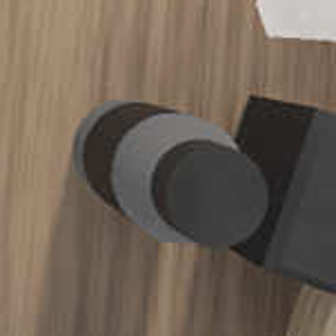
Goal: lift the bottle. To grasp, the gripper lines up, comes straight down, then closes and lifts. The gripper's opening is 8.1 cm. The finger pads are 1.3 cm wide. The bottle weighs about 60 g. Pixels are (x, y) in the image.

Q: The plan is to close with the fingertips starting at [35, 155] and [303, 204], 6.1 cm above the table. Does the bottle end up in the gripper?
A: Yes
